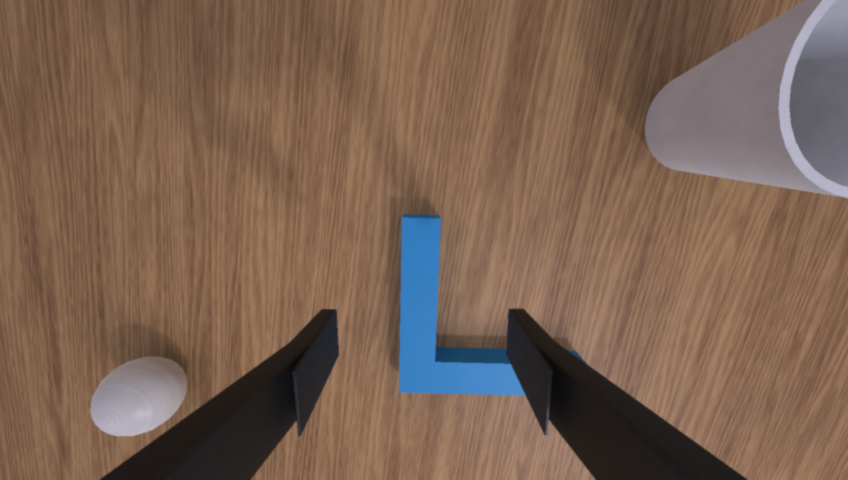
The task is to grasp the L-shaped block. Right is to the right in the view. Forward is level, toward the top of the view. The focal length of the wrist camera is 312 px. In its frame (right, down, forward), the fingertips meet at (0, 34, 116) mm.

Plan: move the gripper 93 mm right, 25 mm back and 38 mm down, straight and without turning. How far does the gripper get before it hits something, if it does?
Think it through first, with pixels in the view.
Path of the gripper's tip: (422, 331) to (605, 340)
Height above the table: 85 mm to 47 mm
Nothing is in the way.
Answer: All the way
